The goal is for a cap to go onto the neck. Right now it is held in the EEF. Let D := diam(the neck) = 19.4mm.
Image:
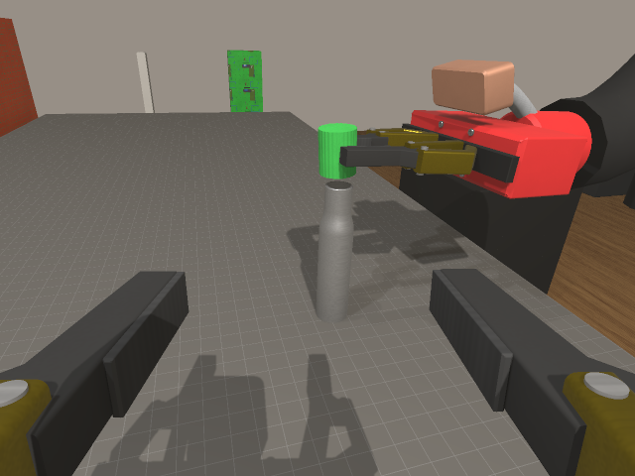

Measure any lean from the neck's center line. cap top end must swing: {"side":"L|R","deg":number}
{"side":"R","deg":3}

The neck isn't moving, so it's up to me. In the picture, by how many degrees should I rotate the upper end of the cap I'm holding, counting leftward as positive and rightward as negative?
-3°

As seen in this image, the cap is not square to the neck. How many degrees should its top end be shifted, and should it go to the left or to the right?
3 degrees, to the right

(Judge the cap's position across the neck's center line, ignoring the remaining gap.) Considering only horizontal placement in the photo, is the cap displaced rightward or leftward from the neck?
It's displaced leftward.

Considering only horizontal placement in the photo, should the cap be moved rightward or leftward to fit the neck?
It should be moved rightward.

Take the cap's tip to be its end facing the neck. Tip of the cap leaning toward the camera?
No

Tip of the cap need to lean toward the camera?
Yes
